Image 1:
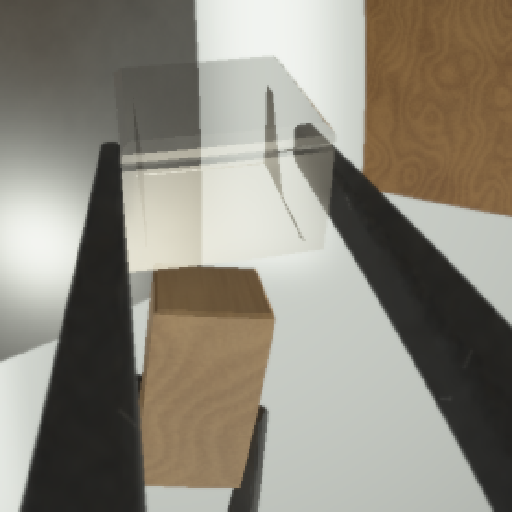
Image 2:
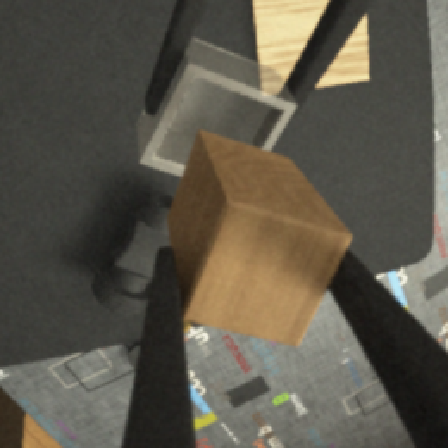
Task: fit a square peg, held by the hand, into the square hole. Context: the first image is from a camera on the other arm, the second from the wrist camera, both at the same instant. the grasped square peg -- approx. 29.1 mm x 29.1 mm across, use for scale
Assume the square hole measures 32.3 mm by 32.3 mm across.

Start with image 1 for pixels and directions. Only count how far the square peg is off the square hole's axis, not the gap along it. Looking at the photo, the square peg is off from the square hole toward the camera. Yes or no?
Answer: No
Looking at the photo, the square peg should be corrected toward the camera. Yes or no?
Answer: Yes
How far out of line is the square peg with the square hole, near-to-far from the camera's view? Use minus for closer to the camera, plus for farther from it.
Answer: +2.4 mm
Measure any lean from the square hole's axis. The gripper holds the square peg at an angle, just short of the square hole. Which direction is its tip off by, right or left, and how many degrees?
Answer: Right, 5.4 degrees
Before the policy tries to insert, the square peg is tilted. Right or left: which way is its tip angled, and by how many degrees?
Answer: Right, 5.4 degrees
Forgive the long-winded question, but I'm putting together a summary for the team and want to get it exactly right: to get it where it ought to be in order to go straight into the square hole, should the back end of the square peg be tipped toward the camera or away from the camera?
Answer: Away
